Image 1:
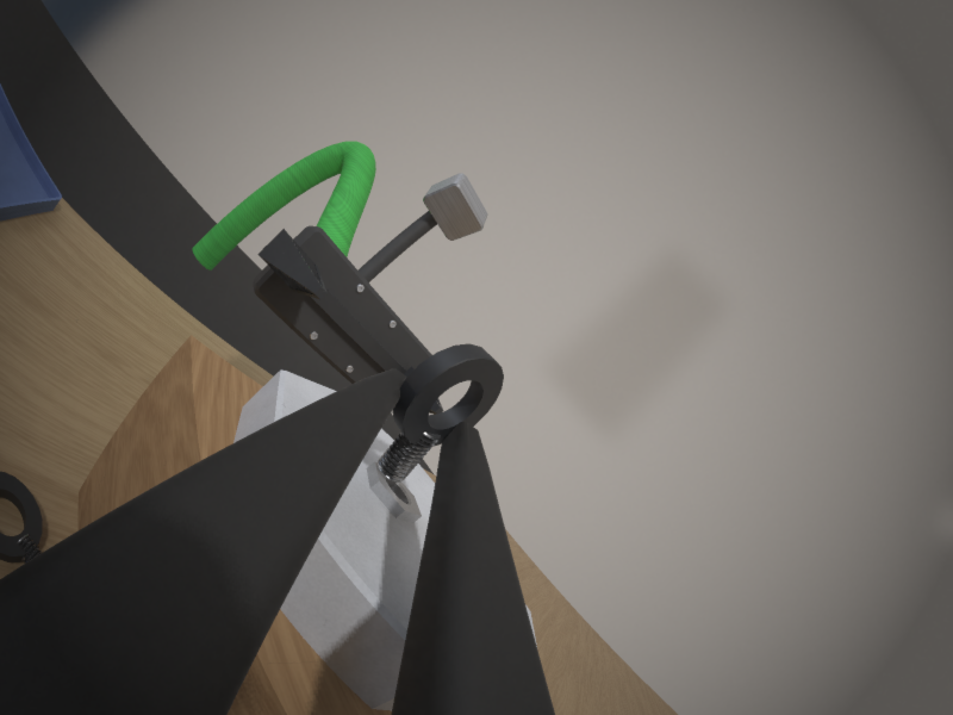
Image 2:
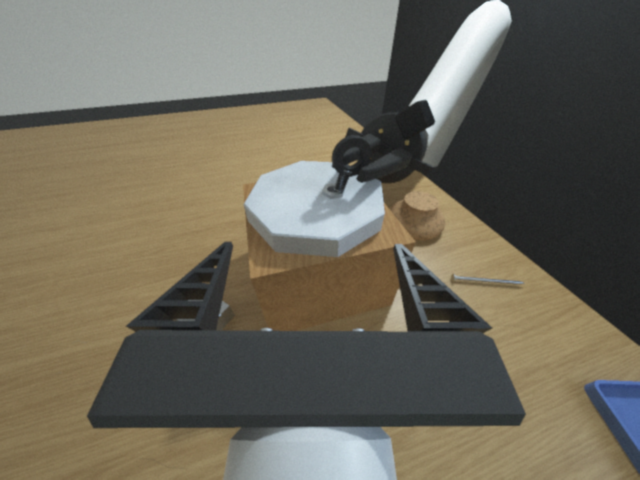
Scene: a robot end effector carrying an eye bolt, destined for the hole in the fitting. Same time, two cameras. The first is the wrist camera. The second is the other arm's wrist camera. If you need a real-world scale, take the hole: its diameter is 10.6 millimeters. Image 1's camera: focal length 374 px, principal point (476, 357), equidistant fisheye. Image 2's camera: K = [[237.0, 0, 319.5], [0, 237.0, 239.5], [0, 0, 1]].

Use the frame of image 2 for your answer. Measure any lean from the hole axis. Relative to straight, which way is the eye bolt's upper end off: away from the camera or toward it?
Its upper end is off away from the camera.
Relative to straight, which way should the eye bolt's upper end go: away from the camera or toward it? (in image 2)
Its upper end should go toward the camera.
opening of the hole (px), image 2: (333, 189)
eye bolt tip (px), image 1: (390, 470)
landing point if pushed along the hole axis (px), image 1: (385, 474)
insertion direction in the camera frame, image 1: [-0.76, 0.64, -0.11]
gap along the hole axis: 2.0 mm
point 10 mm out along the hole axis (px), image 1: (422, 469)
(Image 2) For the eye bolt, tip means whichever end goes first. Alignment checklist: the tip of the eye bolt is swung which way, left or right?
left
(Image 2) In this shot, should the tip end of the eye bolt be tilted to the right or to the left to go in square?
It should be tilted to the right.
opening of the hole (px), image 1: (398, 489)
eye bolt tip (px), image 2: (338, 189)
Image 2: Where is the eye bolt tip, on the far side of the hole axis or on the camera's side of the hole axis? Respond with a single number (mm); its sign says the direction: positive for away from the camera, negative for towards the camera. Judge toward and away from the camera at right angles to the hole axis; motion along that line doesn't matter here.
-3.5
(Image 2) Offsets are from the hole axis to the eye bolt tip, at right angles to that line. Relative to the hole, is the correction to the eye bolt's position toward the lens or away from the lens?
Away from the lens
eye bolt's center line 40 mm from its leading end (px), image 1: (473, 370)
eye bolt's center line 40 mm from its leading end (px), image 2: (356, 144)
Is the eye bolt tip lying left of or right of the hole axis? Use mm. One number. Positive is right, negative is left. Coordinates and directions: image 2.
4.5
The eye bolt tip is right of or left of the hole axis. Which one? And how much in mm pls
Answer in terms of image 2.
right, 4.5 mm
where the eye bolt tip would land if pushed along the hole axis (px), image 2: (338, 191)
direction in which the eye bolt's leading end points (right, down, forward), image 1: [-0.63, 0.76, 0.17]
